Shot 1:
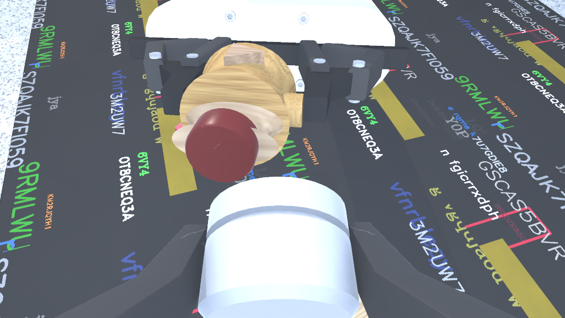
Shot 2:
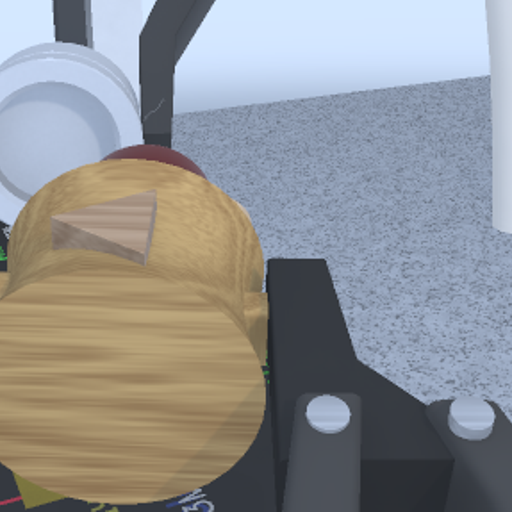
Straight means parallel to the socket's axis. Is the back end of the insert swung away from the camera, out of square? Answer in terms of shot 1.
Yes
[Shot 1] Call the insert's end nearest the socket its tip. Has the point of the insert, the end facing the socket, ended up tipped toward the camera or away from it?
Toward the camera
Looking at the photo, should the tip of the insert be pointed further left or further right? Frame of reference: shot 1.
It should be pointed further right.
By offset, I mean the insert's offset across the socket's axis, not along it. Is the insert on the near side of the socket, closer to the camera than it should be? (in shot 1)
No
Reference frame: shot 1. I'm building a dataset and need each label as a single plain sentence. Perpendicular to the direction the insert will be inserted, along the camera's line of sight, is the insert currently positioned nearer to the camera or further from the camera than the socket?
It is positioned further from the camera.
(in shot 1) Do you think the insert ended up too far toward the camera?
No
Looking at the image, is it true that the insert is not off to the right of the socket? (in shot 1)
Yes
